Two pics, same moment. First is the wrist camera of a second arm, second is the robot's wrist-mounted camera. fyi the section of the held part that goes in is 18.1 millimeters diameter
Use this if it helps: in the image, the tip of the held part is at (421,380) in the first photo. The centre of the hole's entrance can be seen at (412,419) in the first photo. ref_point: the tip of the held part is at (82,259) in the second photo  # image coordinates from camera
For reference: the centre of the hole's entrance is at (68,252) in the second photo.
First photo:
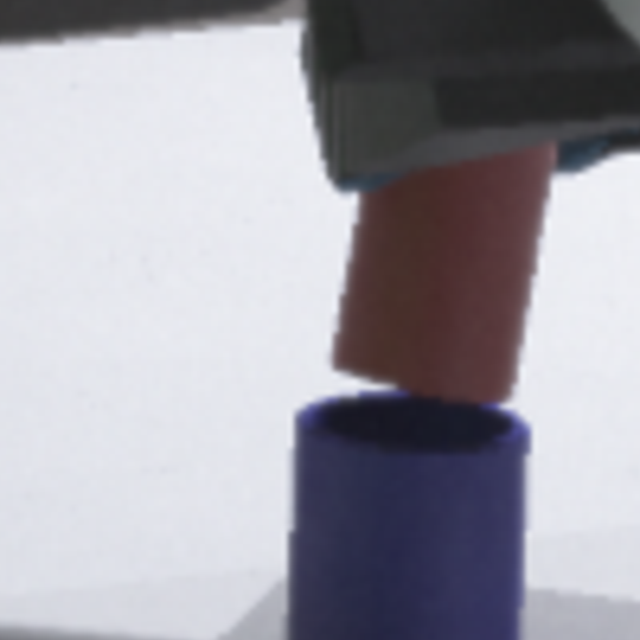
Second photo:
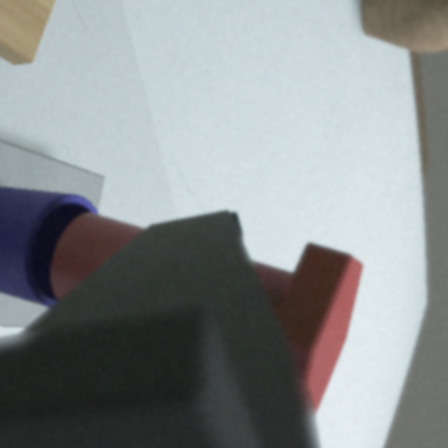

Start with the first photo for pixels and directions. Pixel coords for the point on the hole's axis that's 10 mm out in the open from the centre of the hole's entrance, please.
(416,316)
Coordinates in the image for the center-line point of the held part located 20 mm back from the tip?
(457,174)
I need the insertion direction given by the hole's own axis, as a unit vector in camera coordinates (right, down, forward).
[-0.04, 1.00, 0.05]
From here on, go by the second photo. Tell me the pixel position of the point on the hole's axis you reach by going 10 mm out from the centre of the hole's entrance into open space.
(107,260)
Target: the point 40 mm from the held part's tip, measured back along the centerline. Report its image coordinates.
(279,325)
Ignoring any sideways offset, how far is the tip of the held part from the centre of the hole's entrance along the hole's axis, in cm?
0.4 cm
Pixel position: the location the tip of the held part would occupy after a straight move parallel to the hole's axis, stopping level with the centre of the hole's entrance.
(67,256)
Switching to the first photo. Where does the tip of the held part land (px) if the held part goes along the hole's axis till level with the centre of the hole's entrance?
(419,420)
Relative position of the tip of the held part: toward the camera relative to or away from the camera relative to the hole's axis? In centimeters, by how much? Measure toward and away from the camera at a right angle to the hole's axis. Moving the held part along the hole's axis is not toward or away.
0.0 cm
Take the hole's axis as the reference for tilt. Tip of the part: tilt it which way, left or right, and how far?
8° to the right
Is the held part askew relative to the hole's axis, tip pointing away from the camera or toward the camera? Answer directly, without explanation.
toward
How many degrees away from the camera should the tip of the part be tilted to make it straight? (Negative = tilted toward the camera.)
6°
